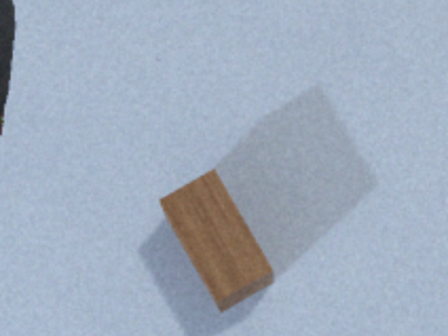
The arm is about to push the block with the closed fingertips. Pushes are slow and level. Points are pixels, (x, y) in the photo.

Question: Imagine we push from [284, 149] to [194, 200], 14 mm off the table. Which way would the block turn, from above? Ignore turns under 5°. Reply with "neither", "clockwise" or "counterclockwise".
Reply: counterclockwise
